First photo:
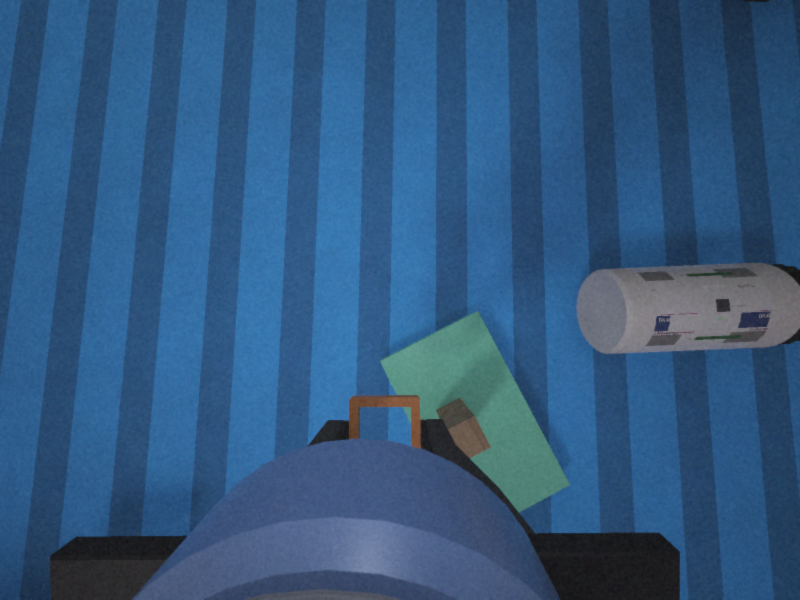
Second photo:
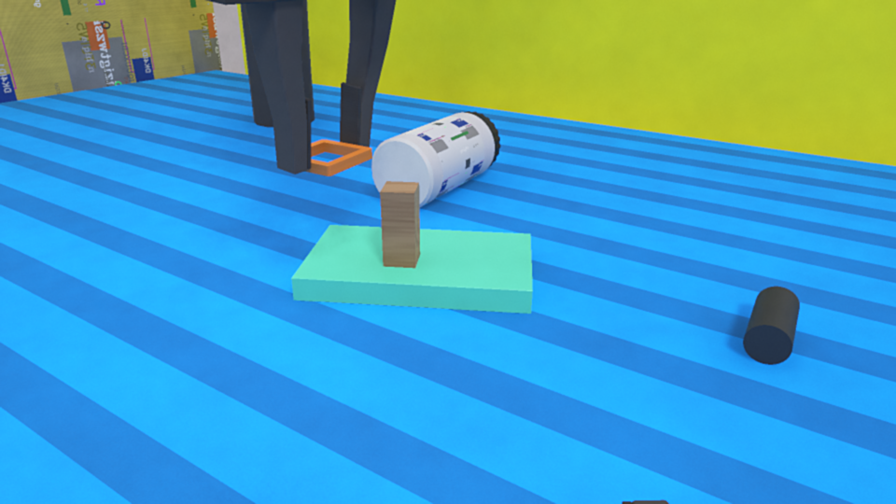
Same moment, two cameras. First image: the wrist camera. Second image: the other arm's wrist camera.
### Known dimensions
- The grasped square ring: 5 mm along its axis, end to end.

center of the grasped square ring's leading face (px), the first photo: (385, 430)
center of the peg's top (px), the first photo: (467, 439)
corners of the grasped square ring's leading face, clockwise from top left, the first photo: (351, 395), (419, 394), (420, 467), (350, 466)
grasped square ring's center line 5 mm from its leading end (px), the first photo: (384, 434)
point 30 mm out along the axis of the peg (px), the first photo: (482, 464)
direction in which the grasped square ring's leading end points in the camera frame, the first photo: [0.04, 0.09, 0.99]
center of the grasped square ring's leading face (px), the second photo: (326, 162)
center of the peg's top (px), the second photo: (400, 187)
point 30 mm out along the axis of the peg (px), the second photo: (398, 131)
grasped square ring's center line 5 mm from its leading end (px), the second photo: (325, 151)
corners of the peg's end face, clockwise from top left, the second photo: (386, 181), (419, 182), (414, 193), (379, 191)
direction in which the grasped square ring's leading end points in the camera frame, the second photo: [0.01, 0.90, 0.44]
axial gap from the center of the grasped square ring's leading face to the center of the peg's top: 22 mm
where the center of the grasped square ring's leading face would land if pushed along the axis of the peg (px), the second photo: (330, 205)
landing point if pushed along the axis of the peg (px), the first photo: (387, 416)

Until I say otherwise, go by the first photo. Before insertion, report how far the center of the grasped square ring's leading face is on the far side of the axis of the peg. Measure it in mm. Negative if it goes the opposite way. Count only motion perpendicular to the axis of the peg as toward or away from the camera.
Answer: -21

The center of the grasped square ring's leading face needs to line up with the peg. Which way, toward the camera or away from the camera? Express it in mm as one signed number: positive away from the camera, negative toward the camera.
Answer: 21

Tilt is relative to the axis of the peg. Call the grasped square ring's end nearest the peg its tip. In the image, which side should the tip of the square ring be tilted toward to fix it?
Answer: Left

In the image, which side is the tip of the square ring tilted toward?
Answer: Right

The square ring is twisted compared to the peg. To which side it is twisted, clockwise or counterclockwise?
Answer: Clockwise

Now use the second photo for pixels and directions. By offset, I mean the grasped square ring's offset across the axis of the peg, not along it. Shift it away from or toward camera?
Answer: Away

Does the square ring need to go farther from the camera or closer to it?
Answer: Farther from the camera, by 25 mm.
